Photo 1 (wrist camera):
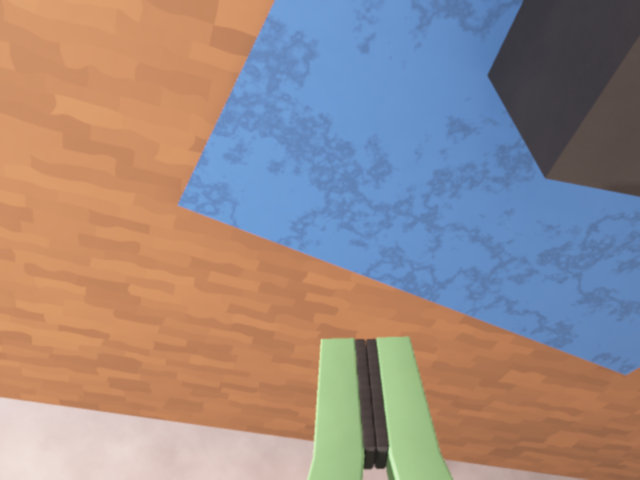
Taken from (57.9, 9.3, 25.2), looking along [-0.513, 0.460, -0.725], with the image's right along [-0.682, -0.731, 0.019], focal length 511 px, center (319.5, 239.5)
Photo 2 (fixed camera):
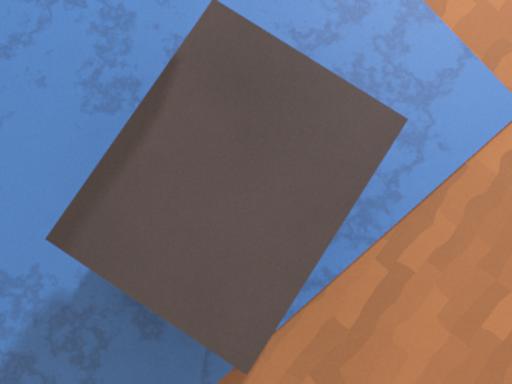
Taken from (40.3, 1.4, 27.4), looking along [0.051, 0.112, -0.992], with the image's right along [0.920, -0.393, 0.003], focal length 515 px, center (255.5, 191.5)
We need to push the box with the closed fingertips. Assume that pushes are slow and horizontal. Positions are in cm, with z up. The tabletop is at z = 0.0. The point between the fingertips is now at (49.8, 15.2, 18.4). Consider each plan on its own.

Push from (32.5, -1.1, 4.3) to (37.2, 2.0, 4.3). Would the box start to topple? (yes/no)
no

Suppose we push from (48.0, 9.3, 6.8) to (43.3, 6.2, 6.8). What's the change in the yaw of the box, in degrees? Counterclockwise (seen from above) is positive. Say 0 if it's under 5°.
0

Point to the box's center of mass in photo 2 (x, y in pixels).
(234, 193)
